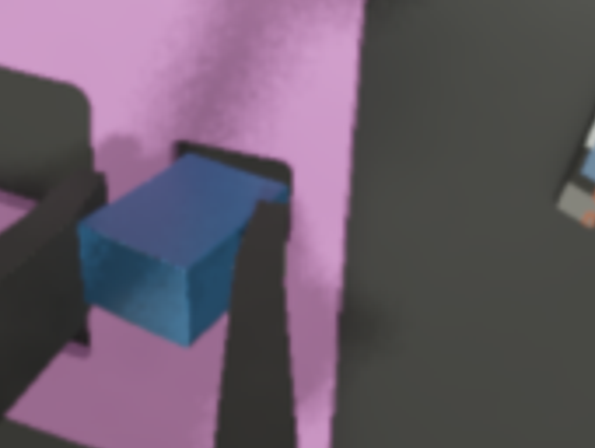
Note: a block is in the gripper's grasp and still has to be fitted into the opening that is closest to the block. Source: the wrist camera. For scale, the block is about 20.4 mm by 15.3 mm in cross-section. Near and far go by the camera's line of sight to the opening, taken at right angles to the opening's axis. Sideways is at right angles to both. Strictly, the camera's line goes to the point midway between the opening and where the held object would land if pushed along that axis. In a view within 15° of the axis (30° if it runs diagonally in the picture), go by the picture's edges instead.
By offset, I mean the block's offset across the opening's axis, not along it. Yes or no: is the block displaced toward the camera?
Yes
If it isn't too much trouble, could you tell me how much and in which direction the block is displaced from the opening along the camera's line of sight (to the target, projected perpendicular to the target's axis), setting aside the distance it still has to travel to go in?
6.6 mm toward the camera
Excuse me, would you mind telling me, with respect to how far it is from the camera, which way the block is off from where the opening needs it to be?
Too near the camera
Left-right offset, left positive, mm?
-2.2 mm
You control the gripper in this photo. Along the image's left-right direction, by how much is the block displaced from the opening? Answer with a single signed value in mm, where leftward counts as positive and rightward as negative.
-2.2 mm
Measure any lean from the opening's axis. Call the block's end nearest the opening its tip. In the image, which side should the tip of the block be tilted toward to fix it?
Left
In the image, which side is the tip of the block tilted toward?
Right
